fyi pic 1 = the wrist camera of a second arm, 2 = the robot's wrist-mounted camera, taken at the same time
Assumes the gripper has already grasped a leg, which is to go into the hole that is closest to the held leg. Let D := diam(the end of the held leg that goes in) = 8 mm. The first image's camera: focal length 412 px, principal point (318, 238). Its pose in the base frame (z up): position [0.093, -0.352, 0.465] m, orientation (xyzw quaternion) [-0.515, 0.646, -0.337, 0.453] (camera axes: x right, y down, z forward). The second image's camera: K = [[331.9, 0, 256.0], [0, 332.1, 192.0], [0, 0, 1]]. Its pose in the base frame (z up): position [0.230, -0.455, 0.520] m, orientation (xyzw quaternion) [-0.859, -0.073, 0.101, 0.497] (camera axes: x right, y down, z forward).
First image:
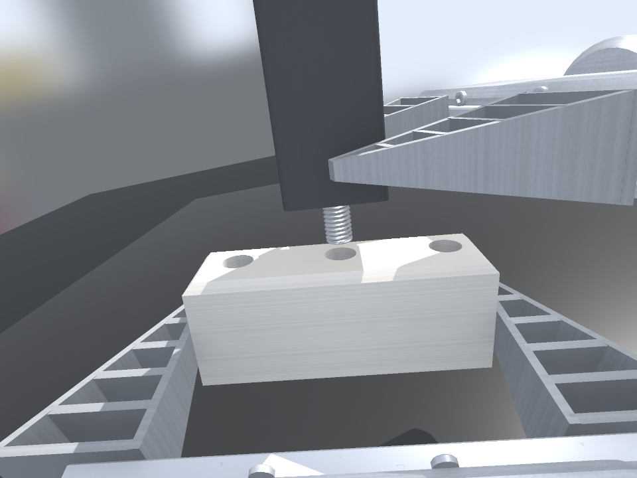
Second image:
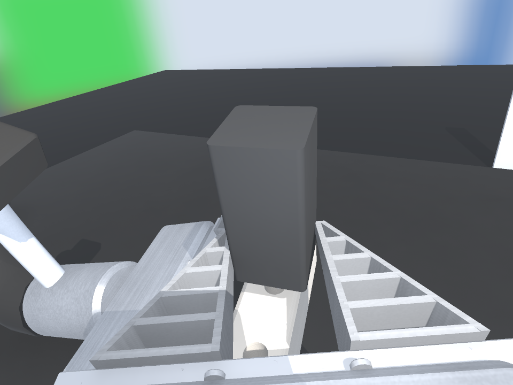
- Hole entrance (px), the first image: (340, 253)
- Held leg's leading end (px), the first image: (339, 240)
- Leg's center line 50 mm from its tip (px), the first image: (320, 56)
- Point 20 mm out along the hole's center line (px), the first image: (335, 187)
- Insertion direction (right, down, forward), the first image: [0.09, 0.93, 0.36]
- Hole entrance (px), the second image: (275, 285)
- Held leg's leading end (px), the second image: (279, 281)
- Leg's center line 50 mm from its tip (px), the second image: (270, 184)
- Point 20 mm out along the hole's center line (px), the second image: (269, 253)
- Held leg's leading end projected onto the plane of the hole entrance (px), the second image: (280, 286)
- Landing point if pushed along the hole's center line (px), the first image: (340, 250)
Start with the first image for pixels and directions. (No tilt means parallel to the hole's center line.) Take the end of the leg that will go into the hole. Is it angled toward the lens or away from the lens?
Toward the lens
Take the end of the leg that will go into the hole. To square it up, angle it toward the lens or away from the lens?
Away from the lens
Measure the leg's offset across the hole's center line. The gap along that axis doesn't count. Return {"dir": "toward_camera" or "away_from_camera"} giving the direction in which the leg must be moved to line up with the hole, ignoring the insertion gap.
{"dir": "toward_camera"}
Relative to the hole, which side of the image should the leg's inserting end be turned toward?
Left
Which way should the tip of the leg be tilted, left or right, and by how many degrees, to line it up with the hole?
Left, 2 degrees
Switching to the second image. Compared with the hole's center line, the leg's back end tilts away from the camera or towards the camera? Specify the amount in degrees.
Away, 1°
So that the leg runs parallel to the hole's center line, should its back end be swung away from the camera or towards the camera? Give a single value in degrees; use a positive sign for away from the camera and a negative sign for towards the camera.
-1
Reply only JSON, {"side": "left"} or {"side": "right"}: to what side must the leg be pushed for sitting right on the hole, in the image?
{"side": "left"}
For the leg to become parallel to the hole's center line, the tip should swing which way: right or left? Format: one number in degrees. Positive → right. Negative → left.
2
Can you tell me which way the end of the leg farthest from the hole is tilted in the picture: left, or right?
Right
